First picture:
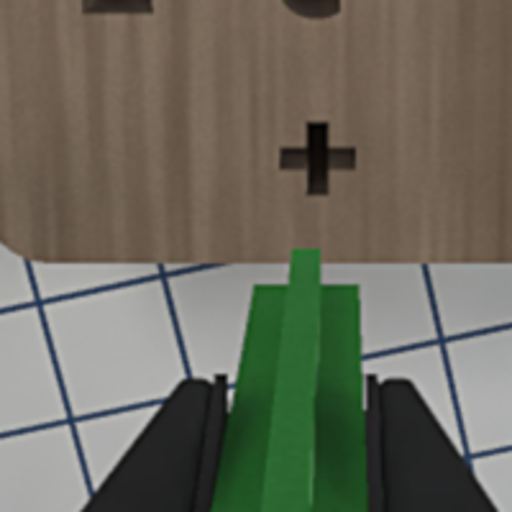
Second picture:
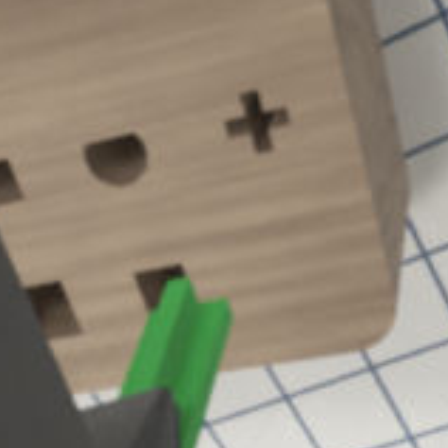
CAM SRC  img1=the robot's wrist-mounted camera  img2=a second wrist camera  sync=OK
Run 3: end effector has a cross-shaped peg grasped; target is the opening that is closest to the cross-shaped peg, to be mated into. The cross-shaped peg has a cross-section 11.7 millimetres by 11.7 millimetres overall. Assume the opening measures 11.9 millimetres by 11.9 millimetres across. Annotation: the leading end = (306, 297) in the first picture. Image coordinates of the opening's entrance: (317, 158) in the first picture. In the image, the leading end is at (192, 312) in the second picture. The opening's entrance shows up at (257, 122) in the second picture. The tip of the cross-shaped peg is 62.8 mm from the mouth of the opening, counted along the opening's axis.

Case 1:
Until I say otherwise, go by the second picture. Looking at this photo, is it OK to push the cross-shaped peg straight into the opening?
Yes. It's lined up and straight, so slide it straight in.

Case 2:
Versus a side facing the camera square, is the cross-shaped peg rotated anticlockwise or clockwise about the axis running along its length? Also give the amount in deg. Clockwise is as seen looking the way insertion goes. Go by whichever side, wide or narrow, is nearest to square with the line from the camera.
Anticlockwise, 33 degrees
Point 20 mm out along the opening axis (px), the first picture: (314, 193)
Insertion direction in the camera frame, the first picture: [0.00, -0.17, 0.99]
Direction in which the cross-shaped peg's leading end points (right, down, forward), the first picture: [0.00, -0.17, 0.98]
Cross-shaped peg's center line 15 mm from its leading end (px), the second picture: (171, 374)
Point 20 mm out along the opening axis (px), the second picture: (239, 173)
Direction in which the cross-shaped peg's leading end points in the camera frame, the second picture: [0.21, -0.67, 0.71]
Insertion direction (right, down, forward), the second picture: [0.22, -0.67, 0.71]
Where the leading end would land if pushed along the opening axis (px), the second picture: (257, 122)
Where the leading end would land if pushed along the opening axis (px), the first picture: (317, 159)

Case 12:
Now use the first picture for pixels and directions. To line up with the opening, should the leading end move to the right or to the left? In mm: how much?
0.0 mm

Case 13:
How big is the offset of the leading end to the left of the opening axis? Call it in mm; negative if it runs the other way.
0.0
